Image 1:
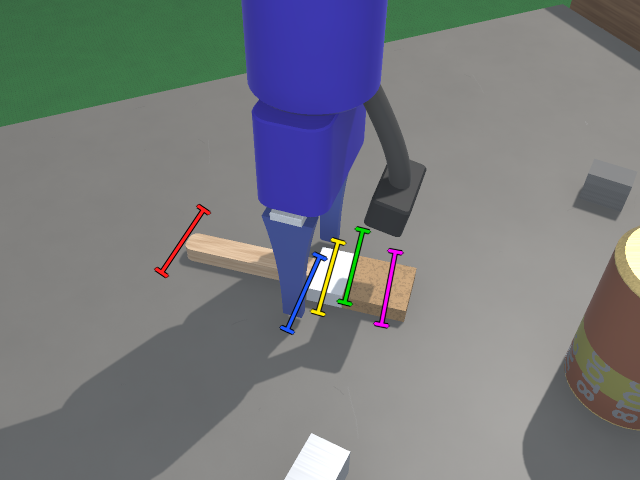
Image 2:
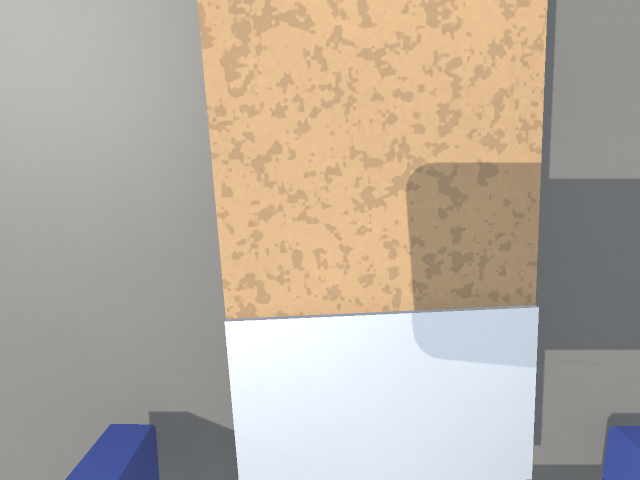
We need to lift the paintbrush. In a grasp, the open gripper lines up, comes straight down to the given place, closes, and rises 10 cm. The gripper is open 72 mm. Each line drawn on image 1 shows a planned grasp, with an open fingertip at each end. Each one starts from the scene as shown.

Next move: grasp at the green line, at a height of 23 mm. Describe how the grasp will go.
The fingers miss it, and close on air.

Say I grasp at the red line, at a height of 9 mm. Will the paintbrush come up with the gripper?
No

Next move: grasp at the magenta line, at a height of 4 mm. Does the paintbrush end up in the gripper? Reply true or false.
true

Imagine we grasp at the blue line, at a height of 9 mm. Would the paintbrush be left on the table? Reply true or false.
true
